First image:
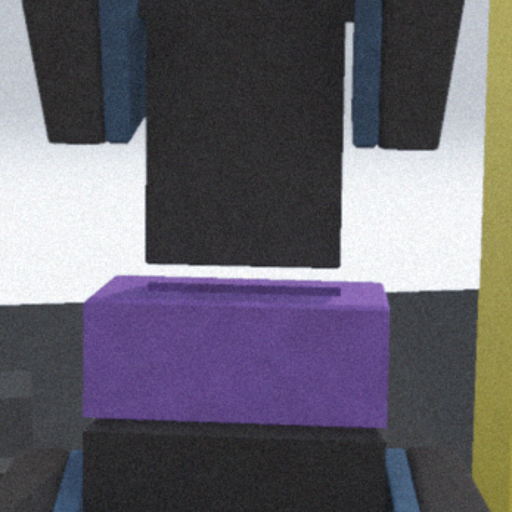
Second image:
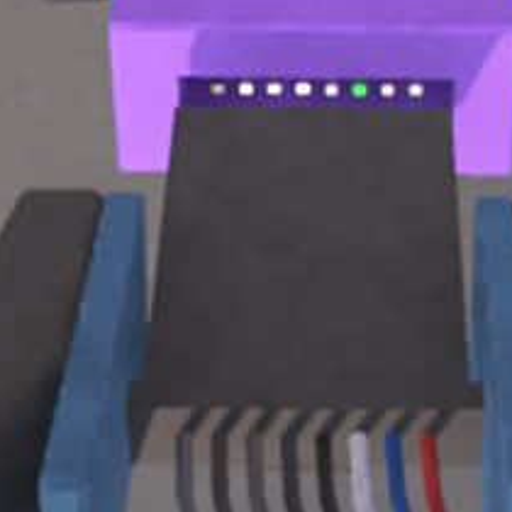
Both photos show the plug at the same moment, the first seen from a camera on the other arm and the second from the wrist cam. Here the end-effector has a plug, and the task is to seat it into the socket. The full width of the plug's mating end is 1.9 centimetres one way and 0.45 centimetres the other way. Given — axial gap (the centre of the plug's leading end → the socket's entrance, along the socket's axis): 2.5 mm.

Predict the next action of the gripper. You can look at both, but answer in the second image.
It's lined up and straight, so slide it straight in.
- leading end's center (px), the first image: [244, 264]
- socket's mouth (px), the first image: [242, 289]
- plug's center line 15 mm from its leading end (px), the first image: [246, 110]
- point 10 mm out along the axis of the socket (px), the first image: [243, 187]
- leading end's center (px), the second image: [313, 129]
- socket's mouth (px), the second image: [316, 103]
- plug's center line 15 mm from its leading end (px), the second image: [309, 295]
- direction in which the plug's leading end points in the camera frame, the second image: [-0.01, -0.55, 0.84]
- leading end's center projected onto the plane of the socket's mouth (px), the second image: [314, 104]
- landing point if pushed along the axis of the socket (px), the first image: [243, 288]
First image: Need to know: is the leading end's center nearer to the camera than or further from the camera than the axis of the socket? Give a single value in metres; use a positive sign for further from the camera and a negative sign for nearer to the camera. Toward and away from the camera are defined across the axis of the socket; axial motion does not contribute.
0.0001
